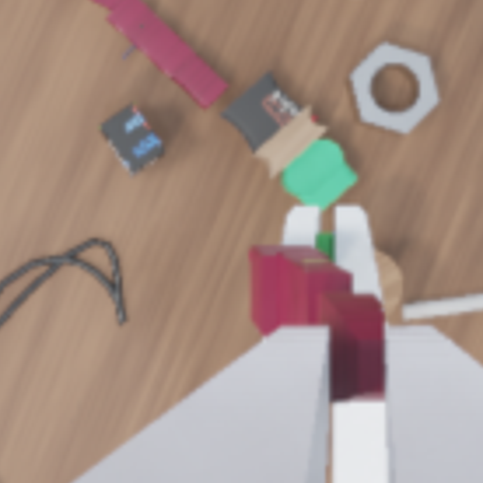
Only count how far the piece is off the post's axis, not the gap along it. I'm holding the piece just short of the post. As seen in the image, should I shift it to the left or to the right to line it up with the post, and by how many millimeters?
To the right, 7.2 mm
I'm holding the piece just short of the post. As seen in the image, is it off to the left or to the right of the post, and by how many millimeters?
To the left, 7.2 mm
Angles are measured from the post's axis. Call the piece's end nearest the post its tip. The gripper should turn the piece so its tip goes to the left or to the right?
So the tip goes to the right.
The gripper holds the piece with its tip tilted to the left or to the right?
The tip is tilted to the left.
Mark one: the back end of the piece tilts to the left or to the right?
right
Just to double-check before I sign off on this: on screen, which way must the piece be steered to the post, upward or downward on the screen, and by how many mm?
Upward, 5.7 mm
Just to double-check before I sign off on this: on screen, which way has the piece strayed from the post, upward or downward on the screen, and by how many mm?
Downward, 5.7 mm
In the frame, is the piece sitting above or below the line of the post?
Below
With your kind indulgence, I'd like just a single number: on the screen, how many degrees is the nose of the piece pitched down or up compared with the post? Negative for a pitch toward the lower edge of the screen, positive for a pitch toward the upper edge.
+5.1°
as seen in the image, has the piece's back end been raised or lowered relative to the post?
it's been lowered.
